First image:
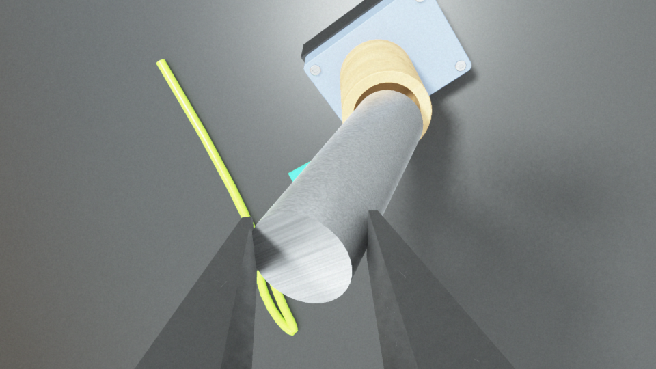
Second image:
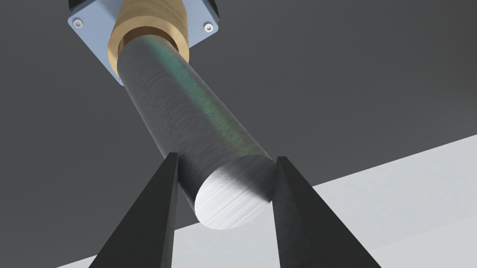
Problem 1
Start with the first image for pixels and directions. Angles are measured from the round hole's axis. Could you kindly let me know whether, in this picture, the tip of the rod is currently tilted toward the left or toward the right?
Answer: The tip is tilted toward the right.
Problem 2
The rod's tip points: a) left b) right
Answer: b
